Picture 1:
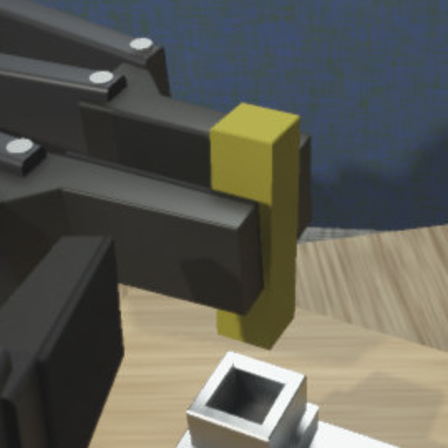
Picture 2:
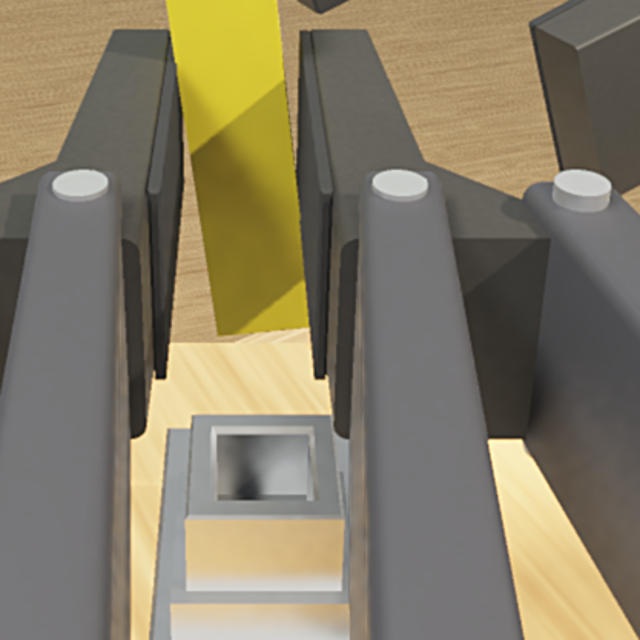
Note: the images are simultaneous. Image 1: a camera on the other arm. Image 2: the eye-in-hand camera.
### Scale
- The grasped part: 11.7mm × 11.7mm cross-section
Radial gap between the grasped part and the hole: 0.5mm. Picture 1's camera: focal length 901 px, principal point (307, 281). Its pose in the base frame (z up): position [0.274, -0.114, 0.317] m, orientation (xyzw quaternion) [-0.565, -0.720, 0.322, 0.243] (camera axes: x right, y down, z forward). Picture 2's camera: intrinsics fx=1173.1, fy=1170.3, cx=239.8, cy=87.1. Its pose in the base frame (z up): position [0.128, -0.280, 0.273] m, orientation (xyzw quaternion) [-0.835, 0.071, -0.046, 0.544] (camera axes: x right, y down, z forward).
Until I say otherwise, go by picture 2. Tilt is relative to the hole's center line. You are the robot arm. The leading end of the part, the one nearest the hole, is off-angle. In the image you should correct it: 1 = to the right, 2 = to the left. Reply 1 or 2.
2

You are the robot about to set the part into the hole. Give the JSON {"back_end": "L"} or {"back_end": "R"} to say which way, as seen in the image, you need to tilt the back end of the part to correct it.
{"back_end": "R"}

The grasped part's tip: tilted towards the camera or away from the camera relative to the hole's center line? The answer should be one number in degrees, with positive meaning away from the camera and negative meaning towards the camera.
0

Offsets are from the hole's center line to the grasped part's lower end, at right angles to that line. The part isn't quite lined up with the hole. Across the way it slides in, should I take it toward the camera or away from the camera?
toward

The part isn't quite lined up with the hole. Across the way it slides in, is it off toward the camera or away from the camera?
away
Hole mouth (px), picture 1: (247, 392)
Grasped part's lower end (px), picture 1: (256, 326)
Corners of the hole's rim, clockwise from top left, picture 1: (234, 364), (285, 381), (260, 422), (208, 404)
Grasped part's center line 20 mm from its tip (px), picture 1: (256, 244)
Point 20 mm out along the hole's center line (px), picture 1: (241, 329)
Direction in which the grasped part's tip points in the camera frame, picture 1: [-0.03, 0.81, 0.59]
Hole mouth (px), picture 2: (263, 461)
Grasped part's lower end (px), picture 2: (264, 306)
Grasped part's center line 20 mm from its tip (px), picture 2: (246, 168)
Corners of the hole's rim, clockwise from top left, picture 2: (216, 429), (308, 429), (314, 496), (214, 496)
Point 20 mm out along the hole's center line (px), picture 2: (264, 336)
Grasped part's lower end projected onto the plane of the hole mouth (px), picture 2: (262, 443)
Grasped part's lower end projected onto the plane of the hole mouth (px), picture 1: (261, 397)
